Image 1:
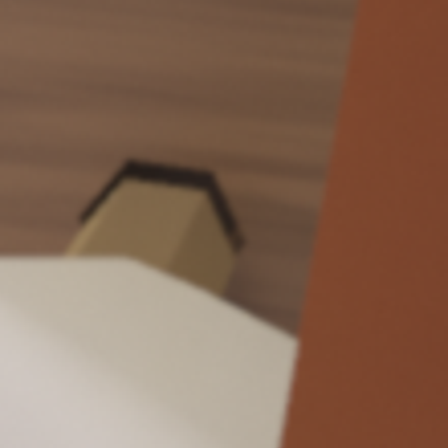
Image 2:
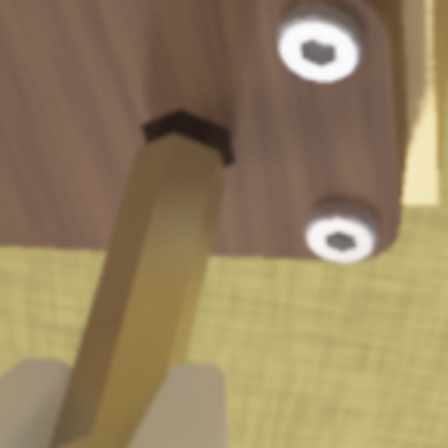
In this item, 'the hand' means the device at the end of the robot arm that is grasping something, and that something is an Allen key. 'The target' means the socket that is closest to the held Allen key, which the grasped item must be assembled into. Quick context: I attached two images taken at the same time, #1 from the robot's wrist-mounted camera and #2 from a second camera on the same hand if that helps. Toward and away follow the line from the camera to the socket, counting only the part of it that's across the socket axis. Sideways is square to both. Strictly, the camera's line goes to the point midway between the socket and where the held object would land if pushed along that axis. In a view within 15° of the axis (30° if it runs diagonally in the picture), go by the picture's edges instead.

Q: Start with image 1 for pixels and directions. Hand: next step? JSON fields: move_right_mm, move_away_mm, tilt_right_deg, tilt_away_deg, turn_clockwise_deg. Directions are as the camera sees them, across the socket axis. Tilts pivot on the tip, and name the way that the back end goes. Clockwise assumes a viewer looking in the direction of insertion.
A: {"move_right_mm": -0.2, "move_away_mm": 0.1, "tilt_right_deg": 0, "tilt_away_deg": 0, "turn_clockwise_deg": 0}
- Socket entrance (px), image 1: [160, 229]
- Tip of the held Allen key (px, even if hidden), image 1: [157, 244]
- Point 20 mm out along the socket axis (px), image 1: [88, 362]
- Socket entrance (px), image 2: [189, 144]
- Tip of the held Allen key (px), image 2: [183, 162]
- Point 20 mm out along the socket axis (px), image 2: [141, 321]
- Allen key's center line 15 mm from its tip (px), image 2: [148, 295]
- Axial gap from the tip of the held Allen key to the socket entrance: 2 mm
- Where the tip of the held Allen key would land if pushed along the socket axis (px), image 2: [188, 142]
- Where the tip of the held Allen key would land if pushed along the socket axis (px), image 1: [164, 230]
